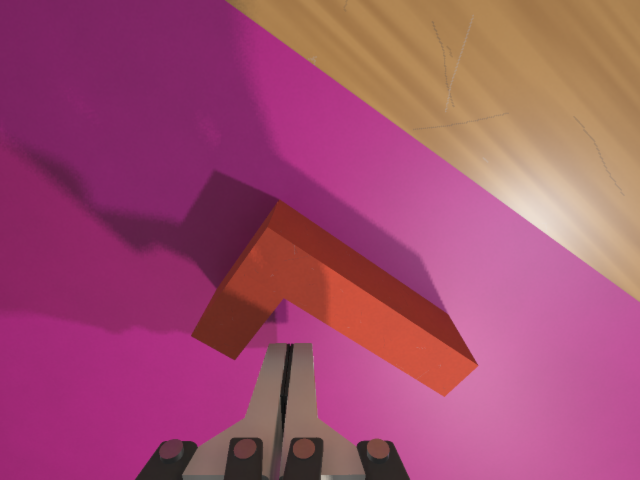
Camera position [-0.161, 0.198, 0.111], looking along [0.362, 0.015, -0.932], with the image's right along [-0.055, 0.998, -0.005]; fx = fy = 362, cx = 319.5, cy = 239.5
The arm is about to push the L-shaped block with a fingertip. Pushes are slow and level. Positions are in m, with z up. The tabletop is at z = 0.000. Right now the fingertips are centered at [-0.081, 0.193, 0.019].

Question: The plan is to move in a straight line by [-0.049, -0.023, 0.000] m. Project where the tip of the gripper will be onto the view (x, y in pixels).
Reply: [210, 221]

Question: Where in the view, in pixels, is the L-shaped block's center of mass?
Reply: [330, 294]

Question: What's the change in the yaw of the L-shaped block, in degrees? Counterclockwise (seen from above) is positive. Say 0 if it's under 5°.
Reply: -53
